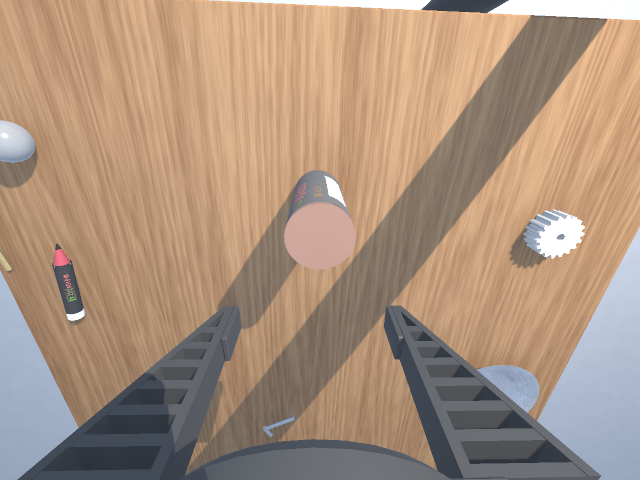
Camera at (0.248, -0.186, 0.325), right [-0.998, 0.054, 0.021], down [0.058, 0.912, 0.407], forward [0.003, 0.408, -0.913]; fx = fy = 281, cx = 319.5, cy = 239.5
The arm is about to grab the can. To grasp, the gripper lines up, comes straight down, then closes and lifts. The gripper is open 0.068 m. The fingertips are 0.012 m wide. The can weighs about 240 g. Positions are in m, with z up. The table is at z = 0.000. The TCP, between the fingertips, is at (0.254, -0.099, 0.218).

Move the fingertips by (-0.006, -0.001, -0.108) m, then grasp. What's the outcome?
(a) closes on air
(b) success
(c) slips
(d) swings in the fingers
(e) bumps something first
b

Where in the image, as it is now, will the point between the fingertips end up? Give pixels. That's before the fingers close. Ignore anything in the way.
(321, 228)

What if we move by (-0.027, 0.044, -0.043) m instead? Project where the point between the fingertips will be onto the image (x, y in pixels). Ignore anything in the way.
(357, 325)

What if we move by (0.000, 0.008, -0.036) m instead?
(314, 288)

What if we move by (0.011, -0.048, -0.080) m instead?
(291, 179)

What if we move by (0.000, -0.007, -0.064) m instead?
(312, 244)

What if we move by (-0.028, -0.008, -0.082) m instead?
(350, 231)

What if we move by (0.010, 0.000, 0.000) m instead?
(292, 317)

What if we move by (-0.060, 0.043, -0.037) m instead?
(408, 326)

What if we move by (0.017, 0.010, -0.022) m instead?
(283, 306)
